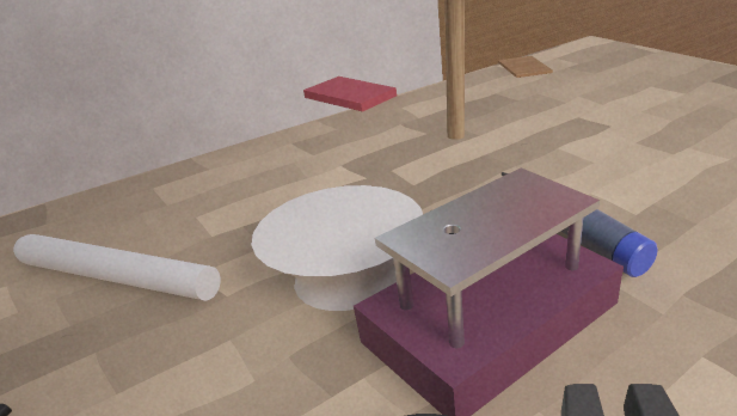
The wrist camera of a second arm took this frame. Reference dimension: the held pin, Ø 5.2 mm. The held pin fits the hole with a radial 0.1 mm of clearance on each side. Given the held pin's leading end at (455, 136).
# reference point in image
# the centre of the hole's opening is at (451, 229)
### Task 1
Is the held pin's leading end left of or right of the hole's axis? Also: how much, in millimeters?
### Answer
Right, 3.0 mm
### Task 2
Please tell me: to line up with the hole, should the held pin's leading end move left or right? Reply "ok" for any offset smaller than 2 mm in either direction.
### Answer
Left
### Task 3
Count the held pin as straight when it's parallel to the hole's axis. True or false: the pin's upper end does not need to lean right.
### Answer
true
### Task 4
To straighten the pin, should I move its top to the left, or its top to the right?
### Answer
Top to the left
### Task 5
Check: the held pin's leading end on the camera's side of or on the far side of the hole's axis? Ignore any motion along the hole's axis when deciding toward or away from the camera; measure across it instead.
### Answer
Far side
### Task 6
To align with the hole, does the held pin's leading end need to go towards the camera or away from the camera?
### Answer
Towards
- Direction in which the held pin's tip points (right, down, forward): [0.00, 0.81, 0.59]
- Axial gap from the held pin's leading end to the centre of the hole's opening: 32.0 mm
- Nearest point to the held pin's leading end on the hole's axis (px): (445, 138)
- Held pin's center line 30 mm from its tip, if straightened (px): (450, 30)
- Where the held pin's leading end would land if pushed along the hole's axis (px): (460, 226)
